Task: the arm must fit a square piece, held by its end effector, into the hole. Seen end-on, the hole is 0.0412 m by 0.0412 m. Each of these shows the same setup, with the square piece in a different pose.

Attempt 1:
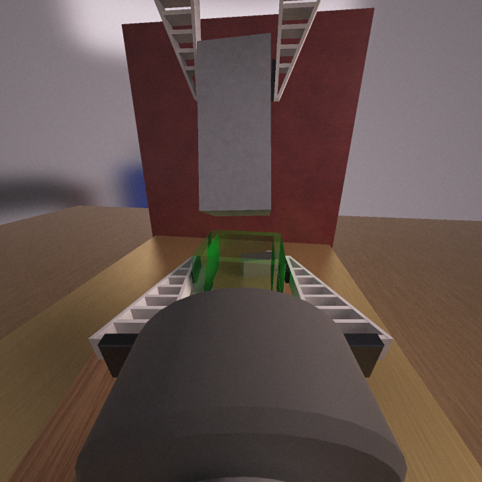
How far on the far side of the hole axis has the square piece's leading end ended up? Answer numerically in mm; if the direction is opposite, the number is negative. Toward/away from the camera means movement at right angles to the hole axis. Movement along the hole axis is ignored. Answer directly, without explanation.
5.8
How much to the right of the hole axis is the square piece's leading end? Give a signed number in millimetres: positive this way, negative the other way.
-2.5
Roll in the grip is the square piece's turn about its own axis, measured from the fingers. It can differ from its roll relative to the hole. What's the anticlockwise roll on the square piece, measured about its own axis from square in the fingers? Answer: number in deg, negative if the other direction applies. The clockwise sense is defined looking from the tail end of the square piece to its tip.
-0.5
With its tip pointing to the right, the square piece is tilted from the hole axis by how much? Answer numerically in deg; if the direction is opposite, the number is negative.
1.2
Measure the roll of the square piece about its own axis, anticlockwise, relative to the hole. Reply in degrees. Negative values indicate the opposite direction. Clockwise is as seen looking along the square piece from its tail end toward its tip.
0.0
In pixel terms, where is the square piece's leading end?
(238, 213)
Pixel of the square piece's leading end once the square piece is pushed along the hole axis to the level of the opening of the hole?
(238, 240)
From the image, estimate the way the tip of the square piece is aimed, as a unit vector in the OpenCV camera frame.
[0.01, 1.00, 0.04]

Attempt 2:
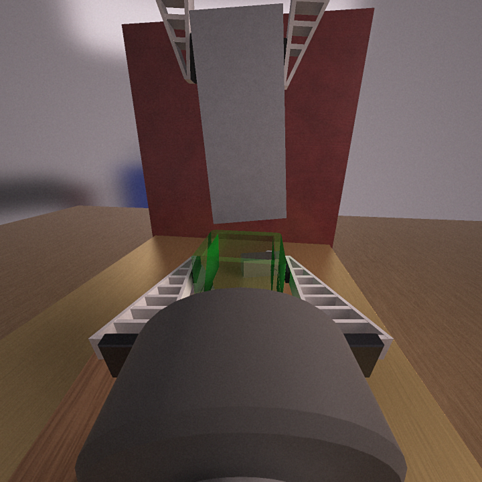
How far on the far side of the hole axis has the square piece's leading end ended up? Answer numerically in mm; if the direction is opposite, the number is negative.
3.8
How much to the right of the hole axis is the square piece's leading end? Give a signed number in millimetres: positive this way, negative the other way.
3.2
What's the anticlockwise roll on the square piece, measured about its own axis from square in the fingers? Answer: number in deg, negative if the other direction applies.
5.2
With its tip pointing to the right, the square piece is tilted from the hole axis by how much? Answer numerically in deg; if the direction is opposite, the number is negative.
5.3
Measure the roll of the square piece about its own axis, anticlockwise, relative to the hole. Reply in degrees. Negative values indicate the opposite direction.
8.4
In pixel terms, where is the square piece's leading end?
(247, 214)
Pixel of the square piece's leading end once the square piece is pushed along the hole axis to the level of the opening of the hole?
(247, 241)
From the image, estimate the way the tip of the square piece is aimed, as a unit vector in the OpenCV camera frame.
[0.08, 0.95, 0.29]

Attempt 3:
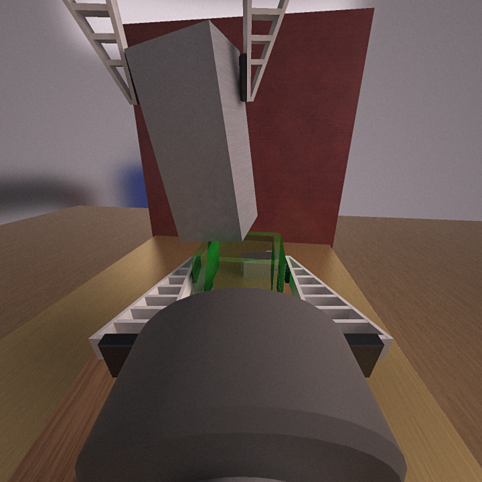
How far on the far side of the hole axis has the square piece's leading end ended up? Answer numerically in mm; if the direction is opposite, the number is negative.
7.0
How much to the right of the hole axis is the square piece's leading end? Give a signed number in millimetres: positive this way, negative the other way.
-13.7
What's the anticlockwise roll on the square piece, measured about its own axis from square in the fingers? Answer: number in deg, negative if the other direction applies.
-25.6
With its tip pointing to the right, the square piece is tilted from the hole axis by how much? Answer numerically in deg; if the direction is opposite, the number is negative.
8.8
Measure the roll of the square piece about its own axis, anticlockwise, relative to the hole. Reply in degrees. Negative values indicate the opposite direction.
-10.0
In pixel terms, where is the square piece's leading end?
(221, 227)
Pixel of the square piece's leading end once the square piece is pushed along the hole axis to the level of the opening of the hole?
(221, 240)
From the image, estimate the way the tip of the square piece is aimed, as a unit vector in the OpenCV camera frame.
[0.14, 0.89, 0.43]

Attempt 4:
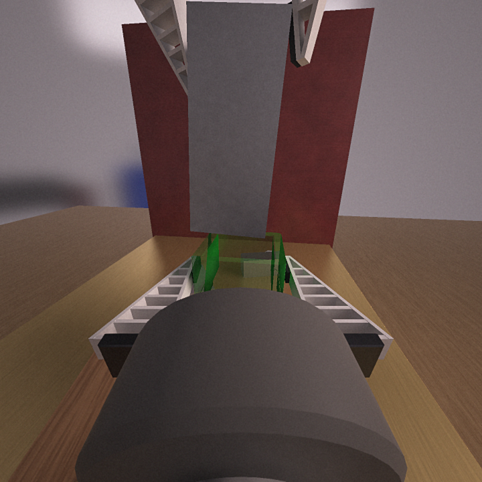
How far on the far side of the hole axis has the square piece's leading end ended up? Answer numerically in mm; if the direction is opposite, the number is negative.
-2.5
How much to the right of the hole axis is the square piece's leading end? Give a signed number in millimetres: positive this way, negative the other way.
-6.5
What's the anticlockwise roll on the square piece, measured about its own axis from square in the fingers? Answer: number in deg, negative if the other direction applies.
24.4
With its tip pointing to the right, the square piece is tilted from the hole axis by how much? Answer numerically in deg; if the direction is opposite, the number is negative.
-3.2
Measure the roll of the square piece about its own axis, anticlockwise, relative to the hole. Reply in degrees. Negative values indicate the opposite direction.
0.9
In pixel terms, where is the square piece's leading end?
(232, 223)
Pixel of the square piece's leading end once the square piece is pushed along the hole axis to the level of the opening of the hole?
(232, 245)
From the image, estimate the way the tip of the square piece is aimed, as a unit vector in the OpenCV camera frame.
[-0.07, 0.93, 0.37]

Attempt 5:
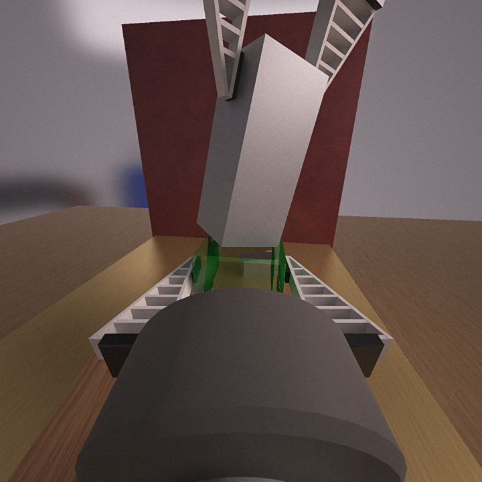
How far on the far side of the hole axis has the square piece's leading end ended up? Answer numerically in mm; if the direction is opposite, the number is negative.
2.9
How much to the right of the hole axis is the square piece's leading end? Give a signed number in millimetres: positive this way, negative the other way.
-4.3
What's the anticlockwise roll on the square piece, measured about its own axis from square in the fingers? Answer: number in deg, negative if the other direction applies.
0.0
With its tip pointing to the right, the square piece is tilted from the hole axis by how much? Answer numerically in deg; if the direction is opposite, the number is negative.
-11.9
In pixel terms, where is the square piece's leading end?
(235, 234)
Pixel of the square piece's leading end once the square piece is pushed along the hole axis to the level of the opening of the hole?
(235, 242)
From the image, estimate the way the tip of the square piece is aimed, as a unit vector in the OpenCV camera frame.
[-0.22, 0.92, 0.32]

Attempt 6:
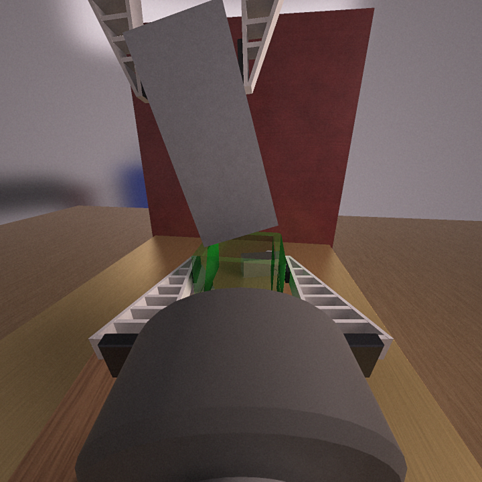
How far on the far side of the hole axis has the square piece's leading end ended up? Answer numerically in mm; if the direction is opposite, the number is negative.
-5.4
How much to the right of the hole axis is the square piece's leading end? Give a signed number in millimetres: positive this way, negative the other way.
-1.9
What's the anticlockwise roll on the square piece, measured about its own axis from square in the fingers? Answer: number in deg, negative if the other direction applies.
8.9
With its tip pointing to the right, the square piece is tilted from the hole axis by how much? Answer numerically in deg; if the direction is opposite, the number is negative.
17.3
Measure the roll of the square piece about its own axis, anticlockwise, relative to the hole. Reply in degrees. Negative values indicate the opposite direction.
9.1
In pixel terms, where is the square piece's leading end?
(239, 226)
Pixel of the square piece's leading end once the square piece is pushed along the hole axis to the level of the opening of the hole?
(239, 247)
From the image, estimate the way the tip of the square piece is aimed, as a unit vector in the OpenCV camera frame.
[0.29, 0.90, 0.32]

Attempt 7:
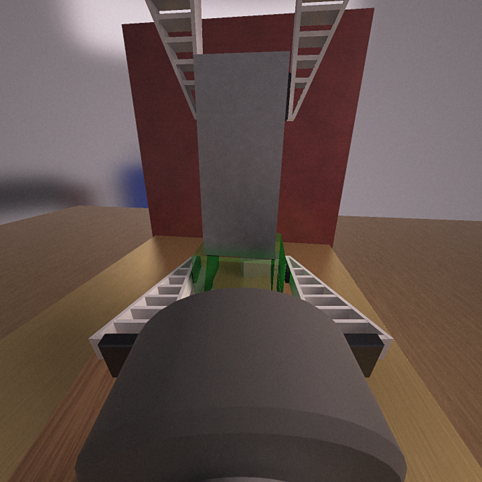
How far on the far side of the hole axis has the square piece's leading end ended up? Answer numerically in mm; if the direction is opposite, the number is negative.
0.0
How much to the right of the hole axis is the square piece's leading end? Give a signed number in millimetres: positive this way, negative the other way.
0.0
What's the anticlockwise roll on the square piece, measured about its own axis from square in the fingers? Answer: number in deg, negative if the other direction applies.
0.0
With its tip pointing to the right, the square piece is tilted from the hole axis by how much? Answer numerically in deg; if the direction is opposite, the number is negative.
0.0
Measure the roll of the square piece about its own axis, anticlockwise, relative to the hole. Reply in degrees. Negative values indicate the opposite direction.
0.0
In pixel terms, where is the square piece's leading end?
(242, 243)
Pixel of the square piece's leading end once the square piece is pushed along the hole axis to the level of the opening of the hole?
(242, 243)
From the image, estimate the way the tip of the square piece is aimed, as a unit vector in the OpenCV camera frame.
[-0.01, 0.93, 0.36]

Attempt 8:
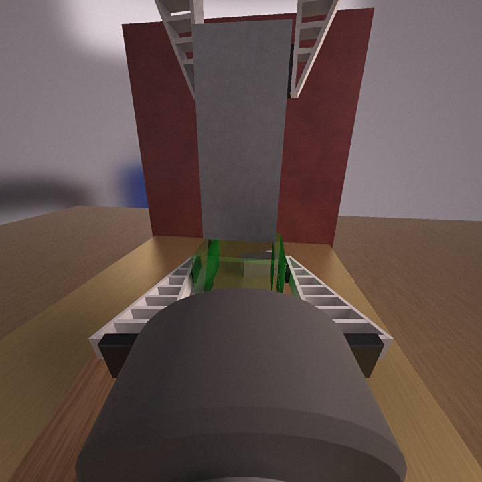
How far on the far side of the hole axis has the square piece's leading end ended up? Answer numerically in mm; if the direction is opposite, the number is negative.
-0.1
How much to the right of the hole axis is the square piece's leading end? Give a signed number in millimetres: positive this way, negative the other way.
0.0
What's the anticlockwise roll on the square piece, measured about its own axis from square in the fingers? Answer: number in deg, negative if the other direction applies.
7.6
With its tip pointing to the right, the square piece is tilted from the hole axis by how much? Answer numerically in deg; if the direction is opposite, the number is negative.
0.0
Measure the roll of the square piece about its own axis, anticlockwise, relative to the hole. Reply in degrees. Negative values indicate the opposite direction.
0.0
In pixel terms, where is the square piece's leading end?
(242, 229)
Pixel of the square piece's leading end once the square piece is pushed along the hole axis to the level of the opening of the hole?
(242, 244)
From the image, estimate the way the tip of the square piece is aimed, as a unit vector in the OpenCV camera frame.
[-0.01, 0.93, 0.36]
